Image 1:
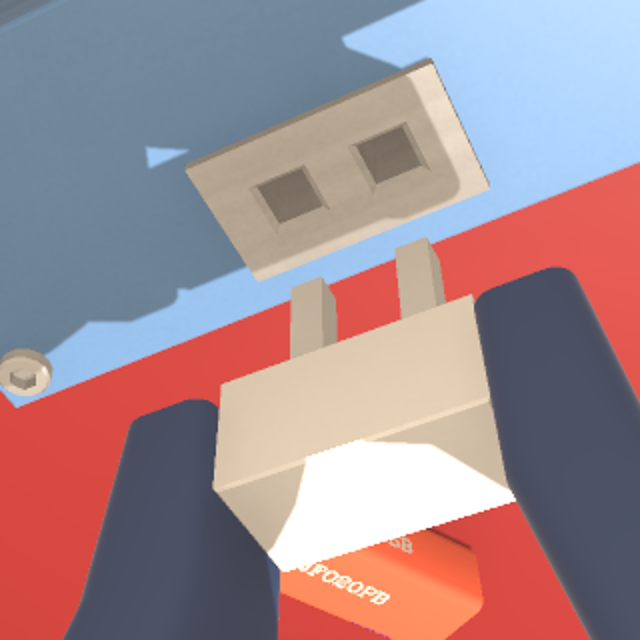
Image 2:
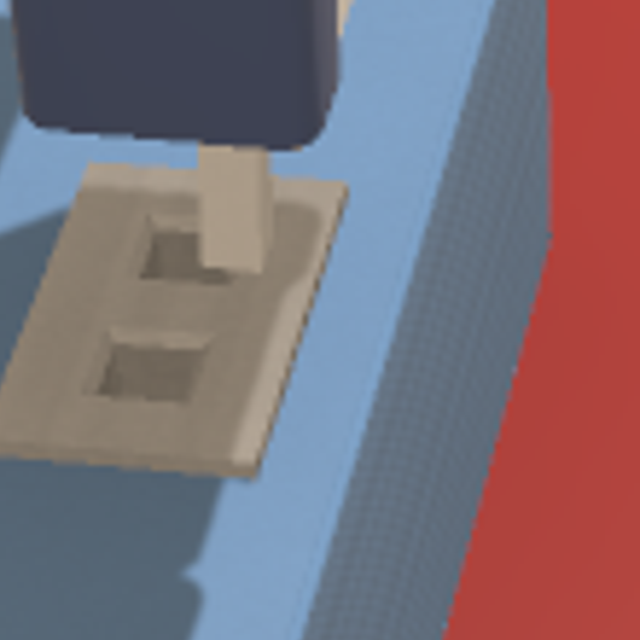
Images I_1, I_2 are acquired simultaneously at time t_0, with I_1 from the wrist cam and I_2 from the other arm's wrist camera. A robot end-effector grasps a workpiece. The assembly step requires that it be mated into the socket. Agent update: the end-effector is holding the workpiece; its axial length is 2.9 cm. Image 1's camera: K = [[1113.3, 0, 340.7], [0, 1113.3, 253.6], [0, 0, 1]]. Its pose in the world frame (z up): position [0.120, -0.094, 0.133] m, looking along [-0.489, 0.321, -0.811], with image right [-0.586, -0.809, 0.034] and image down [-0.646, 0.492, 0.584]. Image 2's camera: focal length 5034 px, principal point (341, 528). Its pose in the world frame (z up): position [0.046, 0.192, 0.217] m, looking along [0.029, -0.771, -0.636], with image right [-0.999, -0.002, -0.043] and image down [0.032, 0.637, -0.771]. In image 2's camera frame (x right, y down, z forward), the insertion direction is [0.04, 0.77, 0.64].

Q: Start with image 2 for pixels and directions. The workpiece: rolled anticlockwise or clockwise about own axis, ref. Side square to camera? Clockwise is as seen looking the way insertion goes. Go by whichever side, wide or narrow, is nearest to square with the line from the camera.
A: clockwise

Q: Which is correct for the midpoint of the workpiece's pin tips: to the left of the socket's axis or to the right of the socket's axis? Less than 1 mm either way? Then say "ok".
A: right

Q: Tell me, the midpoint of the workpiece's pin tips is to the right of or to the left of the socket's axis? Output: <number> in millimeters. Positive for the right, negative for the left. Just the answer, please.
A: 6

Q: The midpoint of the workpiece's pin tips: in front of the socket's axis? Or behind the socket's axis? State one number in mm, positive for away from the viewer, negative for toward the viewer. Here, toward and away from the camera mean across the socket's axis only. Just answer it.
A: -2

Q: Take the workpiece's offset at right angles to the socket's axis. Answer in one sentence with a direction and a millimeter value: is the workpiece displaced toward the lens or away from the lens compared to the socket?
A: It is displaced 2 mm toward the lens.
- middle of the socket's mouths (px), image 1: (339, 179)
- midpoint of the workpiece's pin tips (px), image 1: (364, 274)
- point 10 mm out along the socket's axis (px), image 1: (342, 231)
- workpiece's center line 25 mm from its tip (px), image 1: (376, 454)
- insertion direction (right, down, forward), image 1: [-0.03, -0.58, 0.81]
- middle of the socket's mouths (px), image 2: (168, 306)
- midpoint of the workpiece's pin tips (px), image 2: (258, 190)
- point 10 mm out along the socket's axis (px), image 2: (158, 174)
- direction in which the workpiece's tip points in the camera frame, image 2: [0.01, 0.75, 0.66]
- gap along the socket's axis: 10 mm
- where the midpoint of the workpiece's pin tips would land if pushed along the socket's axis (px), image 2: (266, 317)
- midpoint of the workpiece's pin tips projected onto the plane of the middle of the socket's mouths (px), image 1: (360, 223)

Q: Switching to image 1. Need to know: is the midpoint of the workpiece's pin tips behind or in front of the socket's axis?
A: behind

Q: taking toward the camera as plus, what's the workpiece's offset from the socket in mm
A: -6 mm

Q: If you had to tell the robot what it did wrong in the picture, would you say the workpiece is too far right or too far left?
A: I'd say it's too far right.

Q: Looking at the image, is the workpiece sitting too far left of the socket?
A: No
